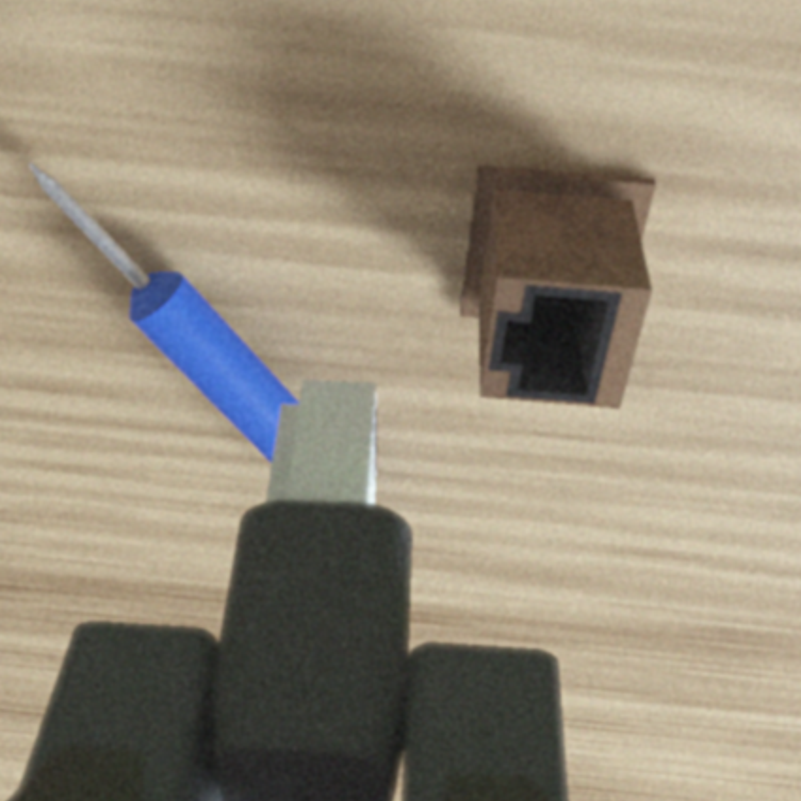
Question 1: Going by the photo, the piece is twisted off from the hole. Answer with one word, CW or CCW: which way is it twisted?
CCW

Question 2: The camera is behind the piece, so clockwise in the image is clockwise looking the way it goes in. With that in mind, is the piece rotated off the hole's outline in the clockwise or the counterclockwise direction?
It's rotated off in the counterclockwise direction.

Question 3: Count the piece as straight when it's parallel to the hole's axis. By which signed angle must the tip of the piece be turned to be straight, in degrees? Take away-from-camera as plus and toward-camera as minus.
+5°

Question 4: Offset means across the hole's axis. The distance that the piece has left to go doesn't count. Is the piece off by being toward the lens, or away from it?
Away from the lens, 2.2 mm.

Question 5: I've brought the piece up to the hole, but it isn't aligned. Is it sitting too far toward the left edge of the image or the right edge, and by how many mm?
The left edge, 20.9 mm

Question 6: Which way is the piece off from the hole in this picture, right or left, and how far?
Left, 20.9 mm

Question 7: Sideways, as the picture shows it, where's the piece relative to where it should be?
Too far left
